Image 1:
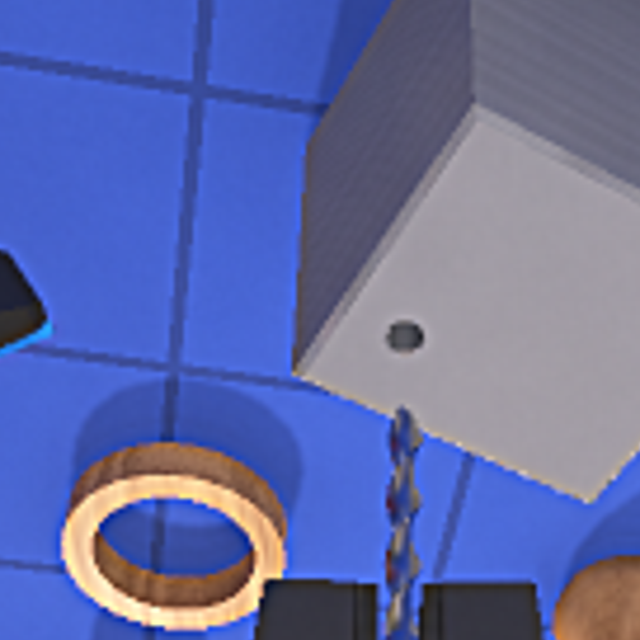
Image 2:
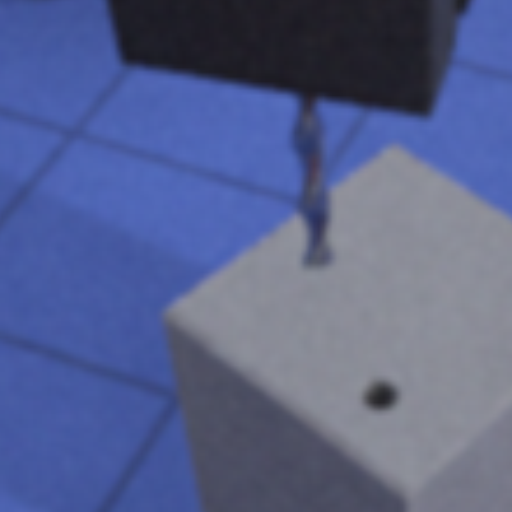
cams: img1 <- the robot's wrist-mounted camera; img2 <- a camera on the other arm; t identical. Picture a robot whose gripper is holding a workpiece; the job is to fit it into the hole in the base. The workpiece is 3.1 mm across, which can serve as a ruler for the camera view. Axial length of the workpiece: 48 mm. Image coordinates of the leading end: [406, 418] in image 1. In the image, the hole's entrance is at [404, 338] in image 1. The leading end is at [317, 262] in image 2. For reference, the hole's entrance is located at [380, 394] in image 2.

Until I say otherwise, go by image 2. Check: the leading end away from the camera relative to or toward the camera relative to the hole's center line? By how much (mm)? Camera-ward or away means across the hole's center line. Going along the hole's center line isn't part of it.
away, 1.8 mm
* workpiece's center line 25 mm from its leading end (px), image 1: [401, 626]
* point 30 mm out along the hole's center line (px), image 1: [403, 559]
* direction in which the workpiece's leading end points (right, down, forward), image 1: [0.00, -0.79, 0.61]
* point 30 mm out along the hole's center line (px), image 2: [375, 181]
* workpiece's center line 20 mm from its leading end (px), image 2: [305, 98]
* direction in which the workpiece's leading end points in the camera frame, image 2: [-0.03, 0.62, 0.79]
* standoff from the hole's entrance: 18.1 mm
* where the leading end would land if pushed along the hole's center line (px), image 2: [325, 382]
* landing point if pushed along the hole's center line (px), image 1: [406, 290]
